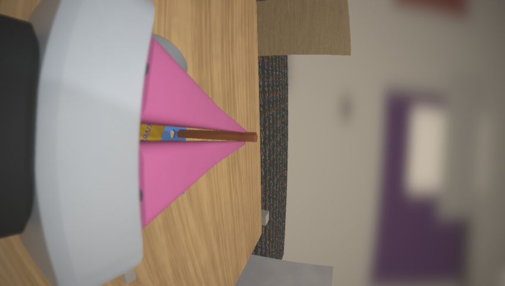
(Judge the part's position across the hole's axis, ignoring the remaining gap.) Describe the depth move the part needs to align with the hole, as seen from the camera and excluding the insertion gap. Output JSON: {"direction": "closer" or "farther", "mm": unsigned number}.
{"direction": "closer", "mm": 2.7}
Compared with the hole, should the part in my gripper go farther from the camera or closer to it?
It should go closer to the camera.
